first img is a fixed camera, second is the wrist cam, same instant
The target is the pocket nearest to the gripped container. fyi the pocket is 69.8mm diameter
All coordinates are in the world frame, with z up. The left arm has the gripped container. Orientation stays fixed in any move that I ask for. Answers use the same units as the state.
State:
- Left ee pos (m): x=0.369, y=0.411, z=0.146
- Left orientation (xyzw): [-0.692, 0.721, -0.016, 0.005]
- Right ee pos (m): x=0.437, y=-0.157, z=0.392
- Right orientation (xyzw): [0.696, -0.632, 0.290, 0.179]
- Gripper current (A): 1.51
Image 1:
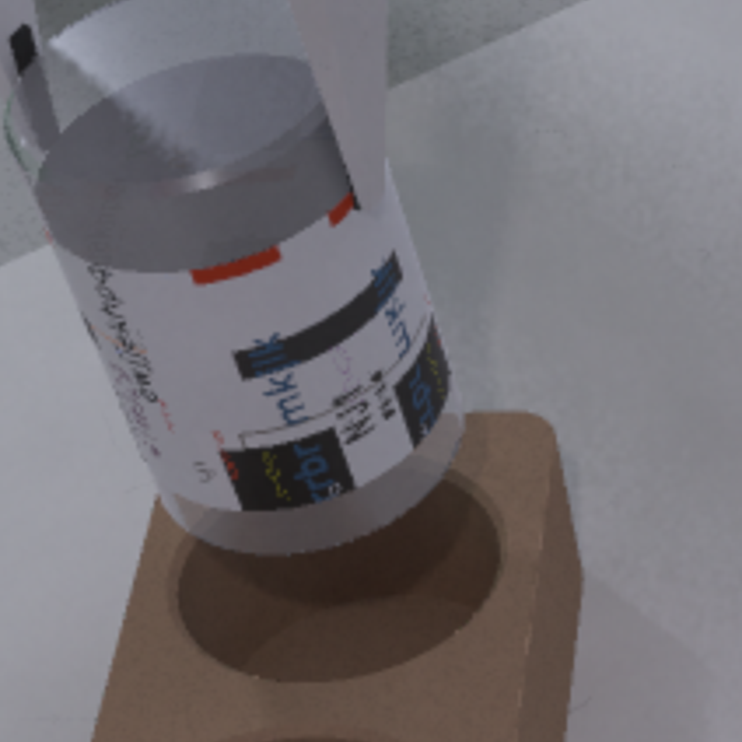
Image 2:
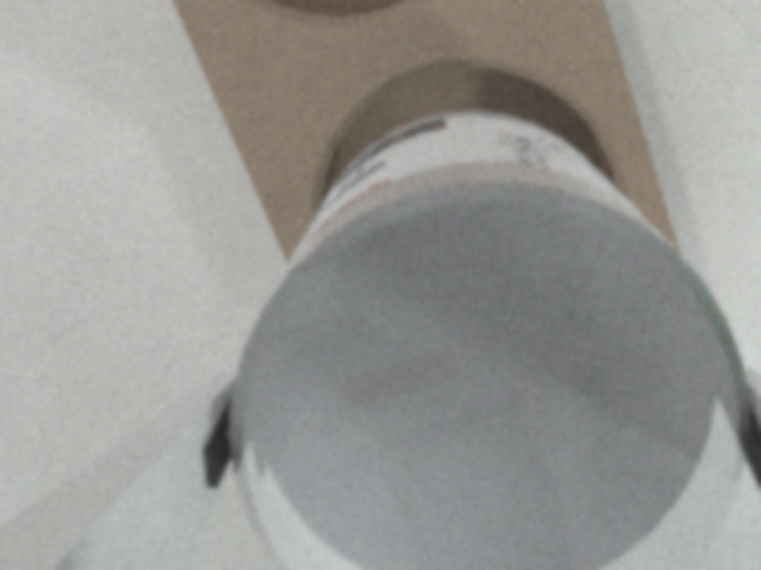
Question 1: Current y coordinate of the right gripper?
-0.157 m
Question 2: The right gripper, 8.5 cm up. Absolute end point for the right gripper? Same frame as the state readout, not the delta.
x=0.437, y=-0.157, z=0.477
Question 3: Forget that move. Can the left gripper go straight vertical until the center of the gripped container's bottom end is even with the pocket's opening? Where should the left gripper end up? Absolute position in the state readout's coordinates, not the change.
x=0.369, y=0.411, z=0.116
